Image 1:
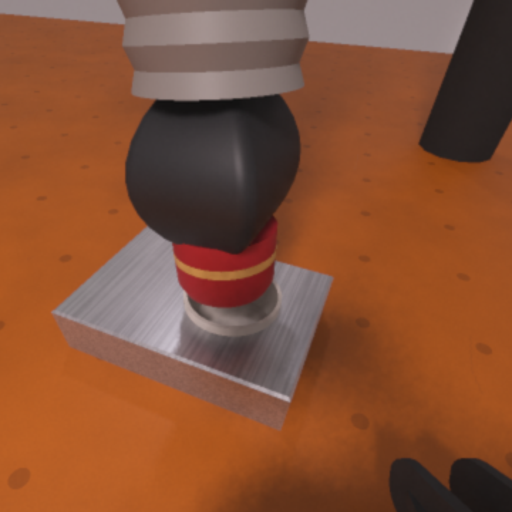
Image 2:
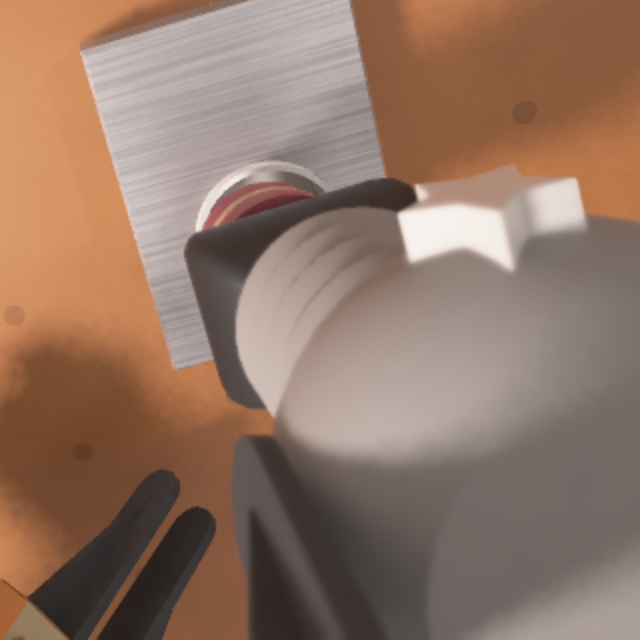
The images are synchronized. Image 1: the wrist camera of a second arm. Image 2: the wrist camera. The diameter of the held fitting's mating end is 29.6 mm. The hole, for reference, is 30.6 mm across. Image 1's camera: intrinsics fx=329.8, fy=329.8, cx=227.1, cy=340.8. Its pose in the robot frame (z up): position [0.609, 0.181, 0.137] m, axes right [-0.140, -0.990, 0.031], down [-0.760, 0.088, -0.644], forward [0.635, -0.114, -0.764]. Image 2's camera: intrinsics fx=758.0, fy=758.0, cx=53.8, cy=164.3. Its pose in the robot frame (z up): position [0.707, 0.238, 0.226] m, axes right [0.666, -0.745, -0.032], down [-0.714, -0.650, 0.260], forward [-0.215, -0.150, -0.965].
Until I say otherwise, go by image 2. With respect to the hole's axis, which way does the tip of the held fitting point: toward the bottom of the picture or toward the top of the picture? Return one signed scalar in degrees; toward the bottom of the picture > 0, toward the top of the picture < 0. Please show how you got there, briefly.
Tip at [262, 246]
50 mm back along its center line: [356, 326]
If it were straight, that would be at [337, 364]
The difference has a component of 37.5 px toward the top of the picture
At about 5.94 px/mm, that's 37.5 / 5.94 = 6.3 mm
Its rear end leans asin(6.3 / 50) = 7° that way, so its tip points toward the bottom of the picture
So: 7

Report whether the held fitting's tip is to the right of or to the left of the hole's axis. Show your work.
Tip at [262, 246], hole at [271, 235]
Gap along the axis ≈ 6.6 mm
Pushed straight in, it lands at [255, 235]
Its miss has a component of 16.5 px to the left
Scale that way ≈ 4.46 px/mm
Offset = 16.5 / 4.46 = 3.7 mm
So: left

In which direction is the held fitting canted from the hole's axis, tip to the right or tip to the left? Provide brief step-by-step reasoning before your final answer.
Tip at [262, 246]
50 mm back along its center line: [356, 326]
If it were straight, that would be at [337, 364]
The difference has a component of 16.2 px to the right
At about 6.61 px/mm, that's 16.2 / 6.61 = 2.5 mm
Its rear end leans asin(2.5 / 50) = 3° that way, so its tip points to the left
So: left

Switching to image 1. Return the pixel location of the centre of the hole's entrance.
[232, 292]

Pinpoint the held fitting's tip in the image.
[226, 282]

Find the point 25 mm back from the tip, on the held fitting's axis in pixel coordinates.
[222, 201]

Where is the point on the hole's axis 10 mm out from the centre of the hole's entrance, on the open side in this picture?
[234, 268]

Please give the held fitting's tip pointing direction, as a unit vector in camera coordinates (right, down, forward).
[0.03, 0.73, 0.68]

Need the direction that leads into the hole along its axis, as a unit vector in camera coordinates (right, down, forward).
[-0.03, 0.64, 0.76]

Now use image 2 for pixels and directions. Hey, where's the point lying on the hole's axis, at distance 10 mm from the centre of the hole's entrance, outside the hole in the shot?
[283, 252]

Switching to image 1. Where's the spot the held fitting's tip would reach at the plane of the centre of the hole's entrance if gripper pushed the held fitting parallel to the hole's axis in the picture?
[225, 298]
